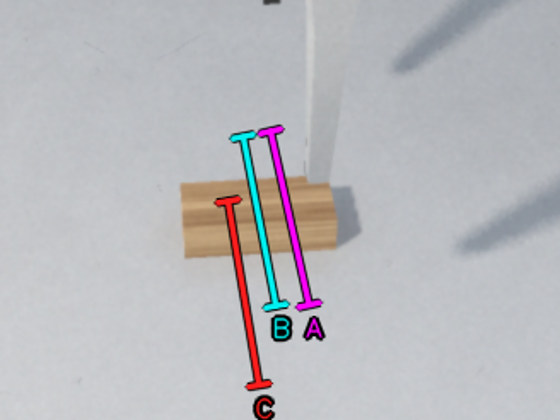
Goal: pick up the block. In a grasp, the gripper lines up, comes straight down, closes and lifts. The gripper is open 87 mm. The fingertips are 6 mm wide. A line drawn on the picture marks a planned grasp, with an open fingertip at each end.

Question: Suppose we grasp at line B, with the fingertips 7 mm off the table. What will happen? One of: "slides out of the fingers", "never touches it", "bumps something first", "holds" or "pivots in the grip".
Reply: holds
